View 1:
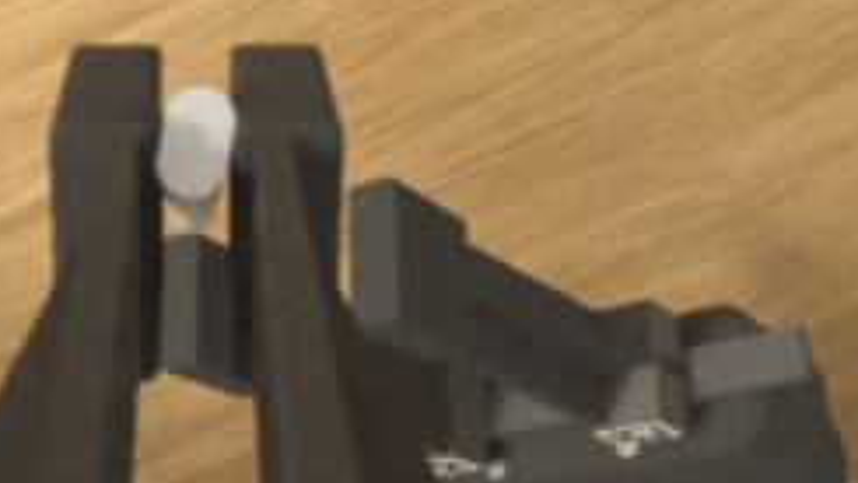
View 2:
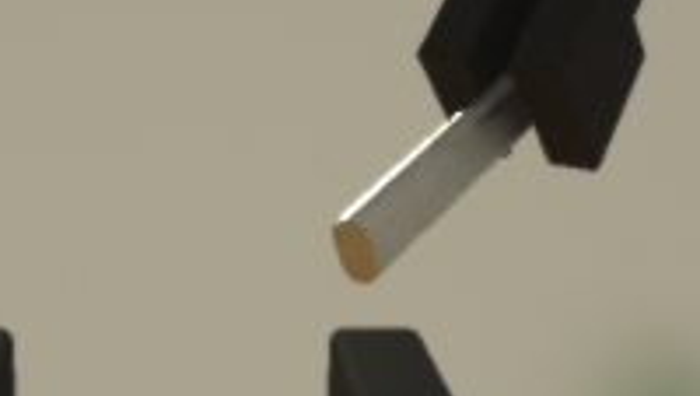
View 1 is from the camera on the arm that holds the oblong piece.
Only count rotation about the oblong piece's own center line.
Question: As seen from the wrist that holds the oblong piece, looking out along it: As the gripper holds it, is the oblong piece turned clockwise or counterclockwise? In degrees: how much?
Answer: 9.3 degrees clockwise
